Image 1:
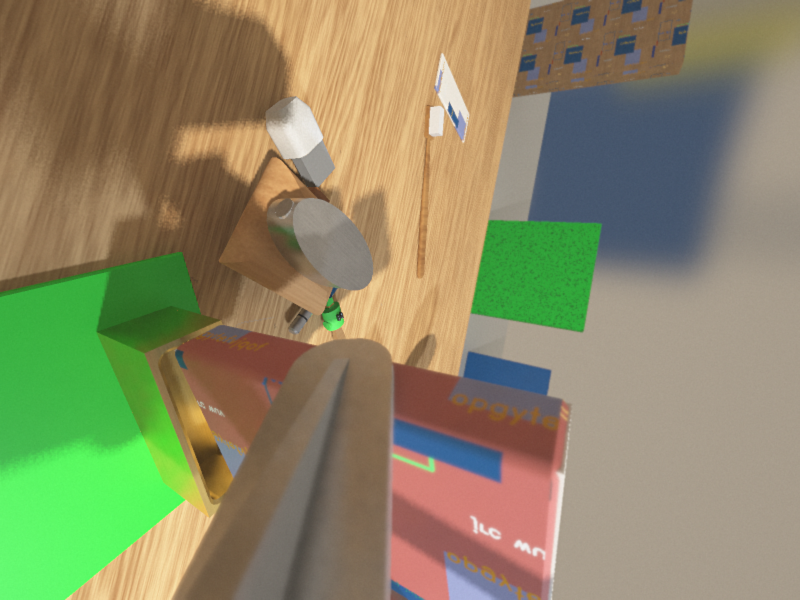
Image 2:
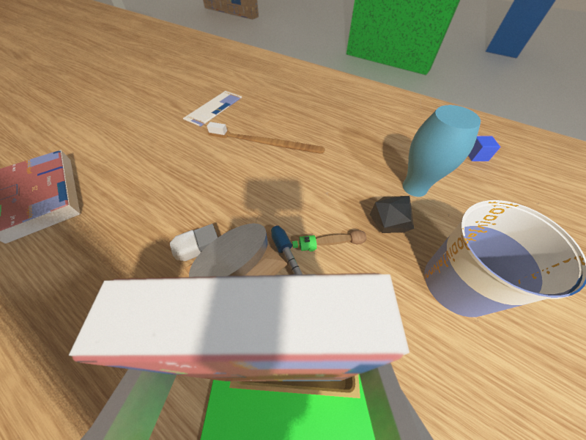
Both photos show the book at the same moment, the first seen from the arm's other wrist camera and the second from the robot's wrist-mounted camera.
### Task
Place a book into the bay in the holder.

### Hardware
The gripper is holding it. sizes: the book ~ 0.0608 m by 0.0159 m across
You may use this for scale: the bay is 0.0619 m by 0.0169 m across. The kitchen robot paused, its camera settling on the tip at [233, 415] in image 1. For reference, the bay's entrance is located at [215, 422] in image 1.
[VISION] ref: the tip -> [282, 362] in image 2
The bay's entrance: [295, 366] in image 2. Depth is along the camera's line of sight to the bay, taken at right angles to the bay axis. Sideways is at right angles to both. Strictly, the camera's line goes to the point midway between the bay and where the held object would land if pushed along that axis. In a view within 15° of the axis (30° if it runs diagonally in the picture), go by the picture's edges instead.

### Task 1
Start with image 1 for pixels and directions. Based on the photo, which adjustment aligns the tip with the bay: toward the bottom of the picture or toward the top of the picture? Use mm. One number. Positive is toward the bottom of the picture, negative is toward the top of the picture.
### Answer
4.1

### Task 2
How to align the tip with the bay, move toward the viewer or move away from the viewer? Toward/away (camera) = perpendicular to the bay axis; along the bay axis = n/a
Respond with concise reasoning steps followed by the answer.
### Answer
Tip at [233, 415], bay at [215, 422]
Gap along the axis ≈ 11.3 mm
Pushed straight in, it lands at [211, 405]
Its miss has a component of 12.8 px toward the viewer
Scale that way ≈ 2.32 px/mm
Offset = 12.8 / 2.32 = 5.5 mm
=> away

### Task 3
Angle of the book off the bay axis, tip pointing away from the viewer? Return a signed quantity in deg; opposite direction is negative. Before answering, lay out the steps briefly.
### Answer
Tip at [233, 415]
50 mm back along its center line: [357, 469]
If it were straight, that would be at [358, 477]
The difference has a component of 4.4 px toward the viewer
At about 1.79 px/mm, that's 4.4 / 1.79 = 2.5 mm
Its rear end leans asin(2.5 / 50) = 3° that way, so its tip points away from the viewer
=> 3

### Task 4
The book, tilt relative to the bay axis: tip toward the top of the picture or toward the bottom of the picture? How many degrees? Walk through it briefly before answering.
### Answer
Tip at [233, 415]
50 mm back along its center line: [357, 469]
If it were straight, that would be at [358, 477]
The difference has a component of 6.7 px toward the top of the picture
At about 4.53 px/mm, that's 6.7 / 4.53 = 1.5 mm
Its rear end leans asin(1.5 / 50) = 2° that way, so its tip points toward the bottom of the picture
=> 2° down

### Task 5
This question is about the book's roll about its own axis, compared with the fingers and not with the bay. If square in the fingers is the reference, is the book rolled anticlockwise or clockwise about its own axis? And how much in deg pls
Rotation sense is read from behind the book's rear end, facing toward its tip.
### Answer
0°

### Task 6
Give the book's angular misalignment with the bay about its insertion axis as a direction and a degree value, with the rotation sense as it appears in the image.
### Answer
anticlockwise 4 deg
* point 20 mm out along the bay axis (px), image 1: [253, 442]
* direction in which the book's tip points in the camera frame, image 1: [-0.87, -0.09, 0.49]
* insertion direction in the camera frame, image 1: [-0.87, -0.15, 0.47]
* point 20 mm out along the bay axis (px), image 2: [295, 363]
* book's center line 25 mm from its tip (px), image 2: [276, 356]
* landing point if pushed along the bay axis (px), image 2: [283, 364]

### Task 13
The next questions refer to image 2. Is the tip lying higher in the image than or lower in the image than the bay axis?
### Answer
higher
